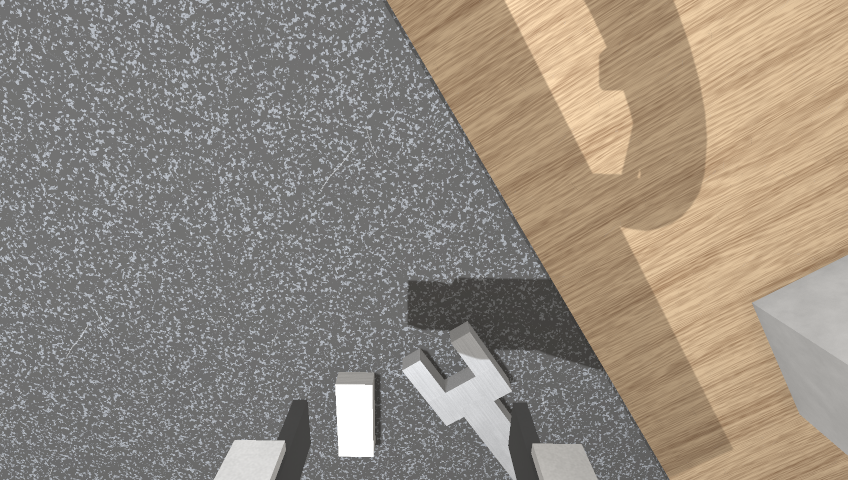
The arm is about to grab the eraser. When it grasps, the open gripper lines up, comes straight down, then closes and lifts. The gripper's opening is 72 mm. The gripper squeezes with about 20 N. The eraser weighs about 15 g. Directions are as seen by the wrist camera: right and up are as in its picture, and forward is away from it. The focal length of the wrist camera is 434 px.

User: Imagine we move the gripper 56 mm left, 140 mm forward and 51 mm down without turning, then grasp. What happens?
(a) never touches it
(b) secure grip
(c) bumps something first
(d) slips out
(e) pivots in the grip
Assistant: b

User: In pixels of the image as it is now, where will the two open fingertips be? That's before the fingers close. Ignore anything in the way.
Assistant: (282, 410) and (387, 411)

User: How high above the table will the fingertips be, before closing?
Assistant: 4 mm

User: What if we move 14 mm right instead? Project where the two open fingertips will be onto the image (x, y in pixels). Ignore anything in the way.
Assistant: (349, 420) and (549, 422)

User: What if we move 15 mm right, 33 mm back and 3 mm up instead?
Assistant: (333, 457) and (586, 459)
